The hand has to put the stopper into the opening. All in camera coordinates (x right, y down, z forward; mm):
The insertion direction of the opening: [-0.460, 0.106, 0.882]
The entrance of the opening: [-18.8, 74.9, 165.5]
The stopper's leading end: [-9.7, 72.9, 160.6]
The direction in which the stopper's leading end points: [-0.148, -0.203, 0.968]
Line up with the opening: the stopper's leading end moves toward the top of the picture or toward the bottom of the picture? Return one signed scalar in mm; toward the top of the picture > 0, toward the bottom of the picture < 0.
-1.4
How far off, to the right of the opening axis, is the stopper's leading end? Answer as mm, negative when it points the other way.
+5.8
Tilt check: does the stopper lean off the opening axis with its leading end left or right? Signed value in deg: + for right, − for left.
+17
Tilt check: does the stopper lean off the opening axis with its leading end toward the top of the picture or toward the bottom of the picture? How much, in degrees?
up, 19°
